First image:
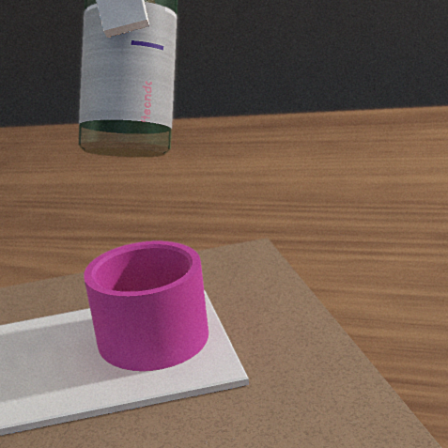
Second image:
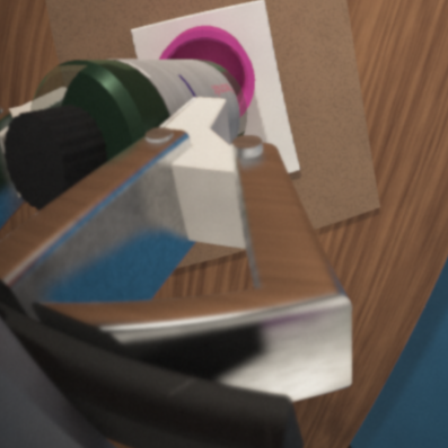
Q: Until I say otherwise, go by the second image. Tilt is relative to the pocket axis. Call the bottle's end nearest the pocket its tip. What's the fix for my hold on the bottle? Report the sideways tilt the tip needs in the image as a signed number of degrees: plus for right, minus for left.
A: -22.7°
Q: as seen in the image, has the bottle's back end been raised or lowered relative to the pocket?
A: it's been raised.
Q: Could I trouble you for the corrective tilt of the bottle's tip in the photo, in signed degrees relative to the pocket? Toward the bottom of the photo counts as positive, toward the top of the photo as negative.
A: -9.7°
